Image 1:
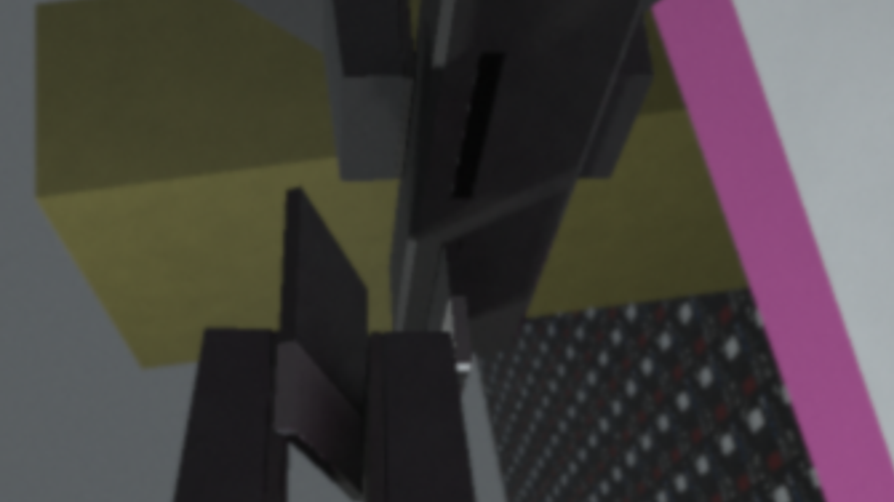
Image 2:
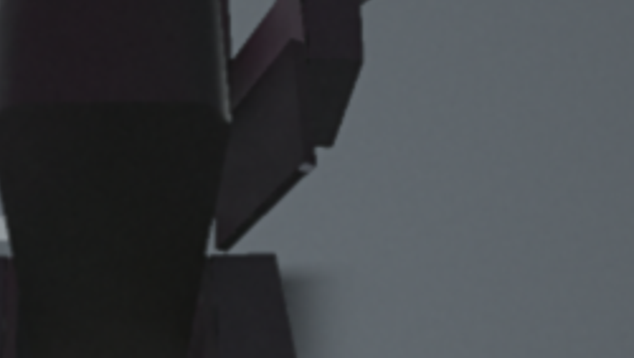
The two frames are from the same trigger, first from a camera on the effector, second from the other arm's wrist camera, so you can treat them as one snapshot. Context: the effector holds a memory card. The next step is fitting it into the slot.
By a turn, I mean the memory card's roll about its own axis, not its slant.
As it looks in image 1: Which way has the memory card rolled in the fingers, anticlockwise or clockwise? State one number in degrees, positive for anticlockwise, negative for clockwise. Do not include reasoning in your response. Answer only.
22
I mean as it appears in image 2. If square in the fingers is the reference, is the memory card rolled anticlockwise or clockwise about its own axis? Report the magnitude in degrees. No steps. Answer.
clockwise, 22°
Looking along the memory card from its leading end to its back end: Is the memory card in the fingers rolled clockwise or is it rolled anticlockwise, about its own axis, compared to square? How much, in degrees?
clockwise, 22°
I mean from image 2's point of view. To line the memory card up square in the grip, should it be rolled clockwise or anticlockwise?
anticlockwise
